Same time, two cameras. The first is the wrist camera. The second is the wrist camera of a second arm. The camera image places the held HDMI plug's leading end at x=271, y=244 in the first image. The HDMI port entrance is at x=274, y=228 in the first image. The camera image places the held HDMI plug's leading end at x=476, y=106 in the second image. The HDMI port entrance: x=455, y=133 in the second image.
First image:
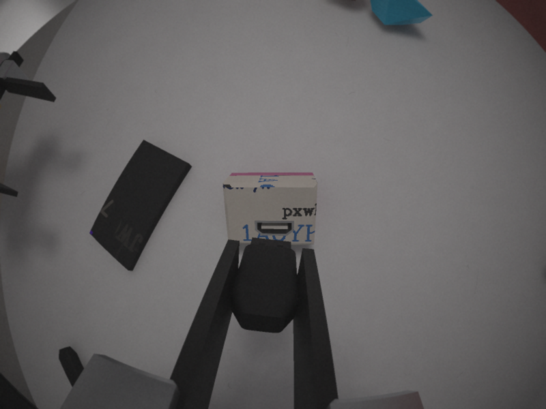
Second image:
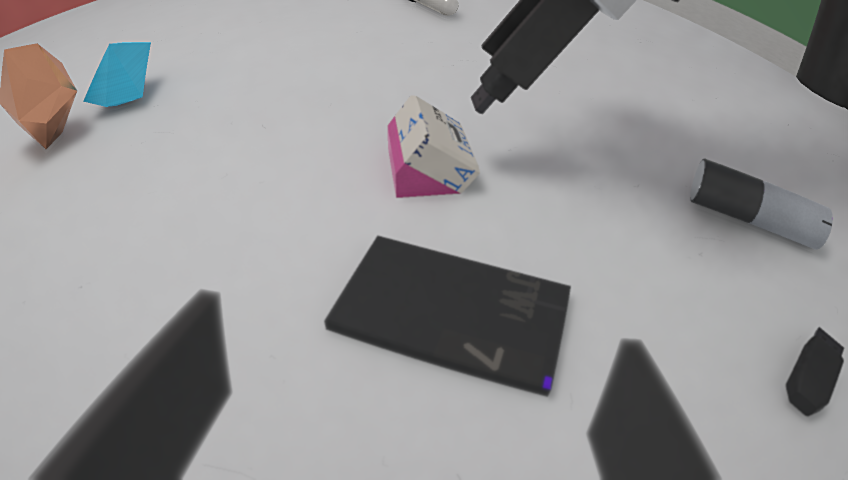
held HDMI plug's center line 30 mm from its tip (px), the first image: x=264, y=302
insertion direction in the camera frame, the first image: [0.05, -0.35, 0.93]
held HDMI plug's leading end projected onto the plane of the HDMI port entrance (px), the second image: x=454, y=132

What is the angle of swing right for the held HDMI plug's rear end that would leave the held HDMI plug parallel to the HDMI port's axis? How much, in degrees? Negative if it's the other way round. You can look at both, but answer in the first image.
0

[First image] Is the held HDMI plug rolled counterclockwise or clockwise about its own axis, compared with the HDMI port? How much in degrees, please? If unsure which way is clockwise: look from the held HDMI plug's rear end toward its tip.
clockwise, 7 degrees

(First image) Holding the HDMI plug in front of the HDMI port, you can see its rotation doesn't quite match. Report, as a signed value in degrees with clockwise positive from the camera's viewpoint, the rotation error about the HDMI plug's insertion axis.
+7 degrees
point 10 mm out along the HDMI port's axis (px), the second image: x=470, y=115
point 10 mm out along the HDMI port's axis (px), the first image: x=273, y=239
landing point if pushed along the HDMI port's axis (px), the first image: x=273, y=226
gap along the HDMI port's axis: 14.8 mm
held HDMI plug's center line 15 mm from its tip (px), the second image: x=500, y=79
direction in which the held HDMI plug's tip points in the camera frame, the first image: [0.05, -0.35, 0.93]

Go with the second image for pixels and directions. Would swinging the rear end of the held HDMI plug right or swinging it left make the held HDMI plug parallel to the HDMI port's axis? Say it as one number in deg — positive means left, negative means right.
0

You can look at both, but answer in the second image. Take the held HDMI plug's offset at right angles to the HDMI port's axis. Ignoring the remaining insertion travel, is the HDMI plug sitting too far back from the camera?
No.

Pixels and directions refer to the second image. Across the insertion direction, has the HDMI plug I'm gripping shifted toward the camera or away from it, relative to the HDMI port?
It has shifted toward the camera.
